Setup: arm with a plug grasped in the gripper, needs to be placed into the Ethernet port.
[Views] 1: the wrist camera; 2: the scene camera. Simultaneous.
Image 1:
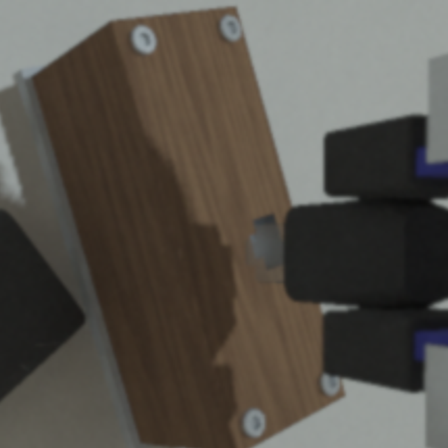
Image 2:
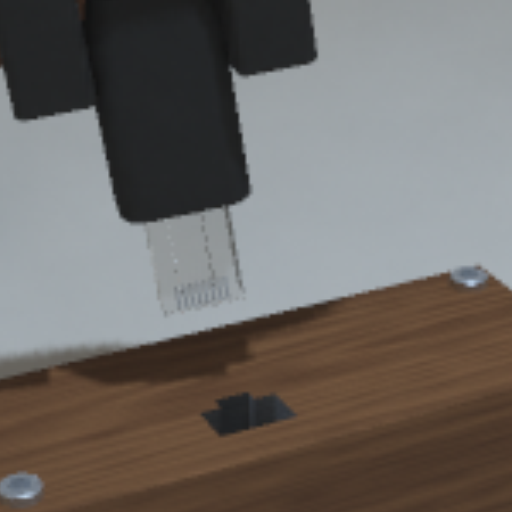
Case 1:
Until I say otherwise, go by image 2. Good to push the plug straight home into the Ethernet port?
Not yet. Swing the plug's back end 8° to the right and 7° nearer to the camera, pivoting on its tip. Roll it 16° anticlockwise, as seen from its back end. Shift the plug 6.3 mm to the right and 11.7 mm nearer to the camera. Then slide it straight in.
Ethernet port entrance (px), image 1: [270, 241]
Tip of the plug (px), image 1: [268, 253]
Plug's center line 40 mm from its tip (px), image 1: [411, 253]
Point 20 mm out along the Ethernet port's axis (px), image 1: [336, 228]
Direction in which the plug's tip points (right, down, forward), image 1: [-0.44, -0.02, 0.90]
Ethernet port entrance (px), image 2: [248, 414]
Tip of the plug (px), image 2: [201, 299]
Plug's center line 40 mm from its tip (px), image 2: [149, 19]
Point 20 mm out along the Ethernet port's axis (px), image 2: [246, 288]
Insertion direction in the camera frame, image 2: [0.00, 0.82, 0.57]
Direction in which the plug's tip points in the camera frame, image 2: [0.15, 0.87, 0.47]
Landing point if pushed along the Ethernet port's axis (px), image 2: [204, 374]
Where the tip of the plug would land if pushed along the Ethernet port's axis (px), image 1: [229, 260]
